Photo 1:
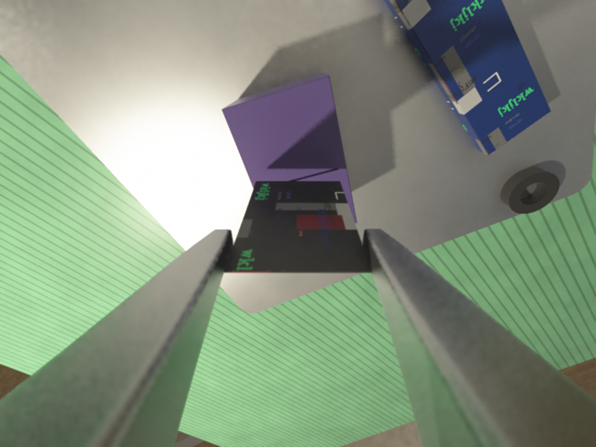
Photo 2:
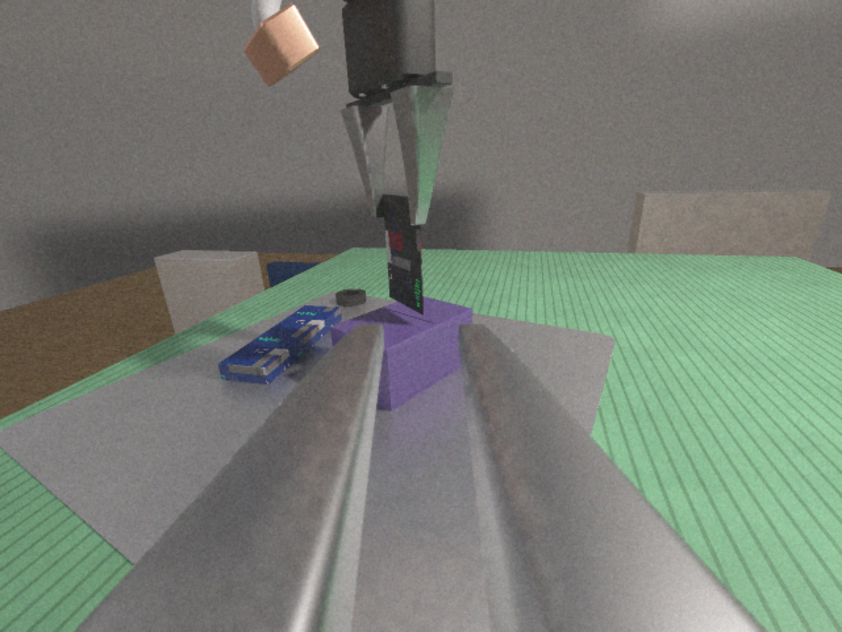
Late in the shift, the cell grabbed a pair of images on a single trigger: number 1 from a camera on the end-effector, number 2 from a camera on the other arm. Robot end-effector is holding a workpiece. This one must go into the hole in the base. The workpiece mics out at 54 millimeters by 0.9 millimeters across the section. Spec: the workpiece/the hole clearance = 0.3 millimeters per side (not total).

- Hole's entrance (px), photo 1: (298, 179)
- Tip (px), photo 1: (298, 181)
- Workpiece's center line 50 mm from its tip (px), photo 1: (298, 221)
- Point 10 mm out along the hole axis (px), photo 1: (298, 184)
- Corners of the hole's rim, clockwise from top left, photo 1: (261, 187), (336, 168), (337, 170), (262, 189)
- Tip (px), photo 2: (405, 305)
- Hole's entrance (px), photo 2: (408, 315)
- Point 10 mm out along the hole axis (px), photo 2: (407, 304)
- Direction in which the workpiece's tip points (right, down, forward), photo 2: [0.03, 0.93, 0.36]
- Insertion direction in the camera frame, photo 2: [0.03, 0.93, 0.36]
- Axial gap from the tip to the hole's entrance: 9.2 mm
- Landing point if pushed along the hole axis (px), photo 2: (406, 316)
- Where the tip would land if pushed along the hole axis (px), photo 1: (298, 176)

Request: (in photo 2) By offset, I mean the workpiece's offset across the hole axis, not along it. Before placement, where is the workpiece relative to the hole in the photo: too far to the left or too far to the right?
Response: It's too far to the left.

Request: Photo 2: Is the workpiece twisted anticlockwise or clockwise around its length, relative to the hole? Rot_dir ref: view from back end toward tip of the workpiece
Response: Clockwise

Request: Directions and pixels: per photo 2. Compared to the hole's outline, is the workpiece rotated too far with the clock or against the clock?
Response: with

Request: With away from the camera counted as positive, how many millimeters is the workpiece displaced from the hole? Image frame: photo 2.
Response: -1.6 mm

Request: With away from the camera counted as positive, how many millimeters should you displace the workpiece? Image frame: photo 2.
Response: 1.6 mm

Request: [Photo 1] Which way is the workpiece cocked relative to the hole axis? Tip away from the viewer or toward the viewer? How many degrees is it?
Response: 0°
